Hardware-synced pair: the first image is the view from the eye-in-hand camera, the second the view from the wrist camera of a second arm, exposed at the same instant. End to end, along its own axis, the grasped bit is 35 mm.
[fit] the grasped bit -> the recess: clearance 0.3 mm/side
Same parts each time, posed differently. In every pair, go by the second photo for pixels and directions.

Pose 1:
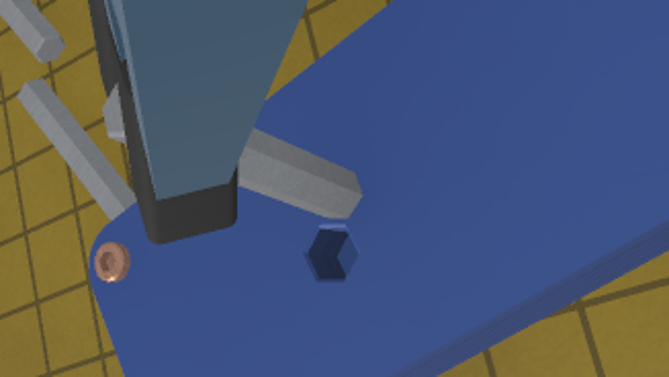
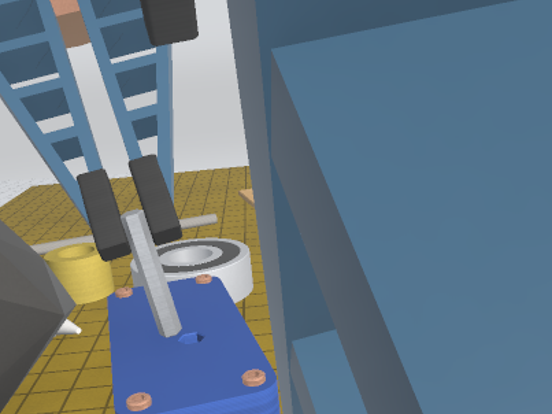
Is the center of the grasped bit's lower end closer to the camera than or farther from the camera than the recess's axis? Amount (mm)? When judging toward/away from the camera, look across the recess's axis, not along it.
4 mm farther

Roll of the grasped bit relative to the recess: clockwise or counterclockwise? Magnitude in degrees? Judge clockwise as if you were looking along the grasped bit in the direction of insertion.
4° clockwise

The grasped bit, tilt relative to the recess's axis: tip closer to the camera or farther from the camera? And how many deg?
1° farther

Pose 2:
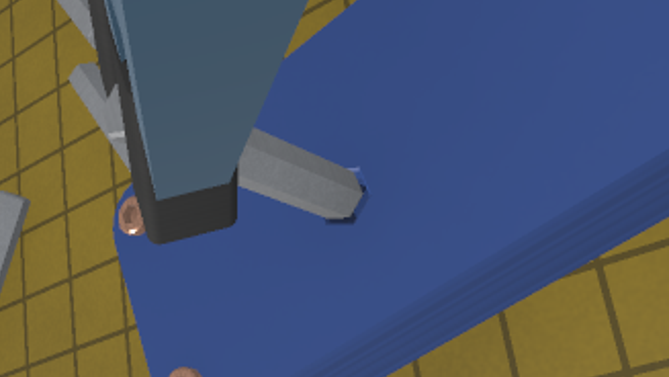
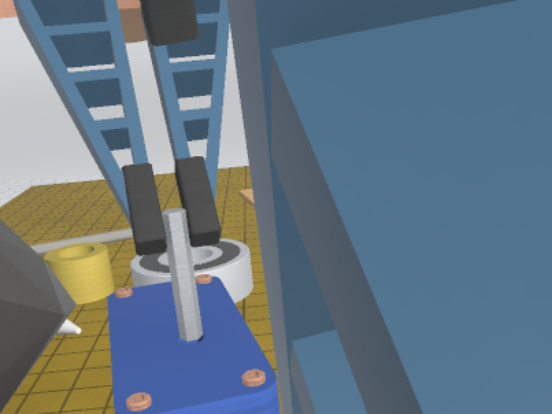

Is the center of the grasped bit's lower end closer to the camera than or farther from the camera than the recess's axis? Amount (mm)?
0 mm

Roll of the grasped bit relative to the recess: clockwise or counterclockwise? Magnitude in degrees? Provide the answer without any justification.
0°

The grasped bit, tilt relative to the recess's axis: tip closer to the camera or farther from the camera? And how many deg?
0°

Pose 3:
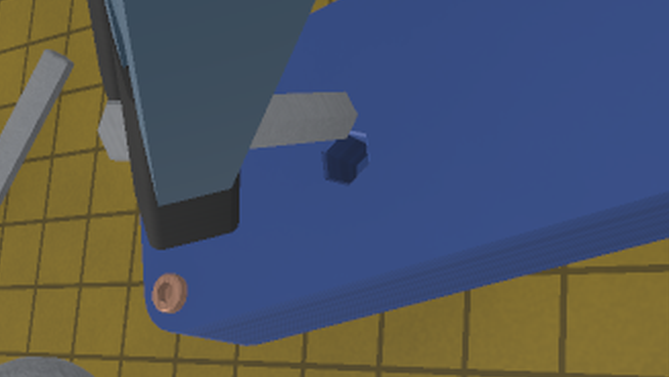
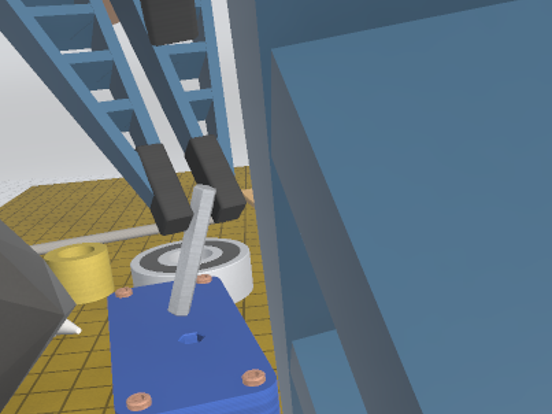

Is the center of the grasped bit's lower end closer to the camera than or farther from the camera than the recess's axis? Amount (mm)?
3 mm farther

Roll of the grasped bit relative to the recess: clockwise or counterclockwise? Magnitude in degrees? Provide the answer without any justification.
10° counterclockwise
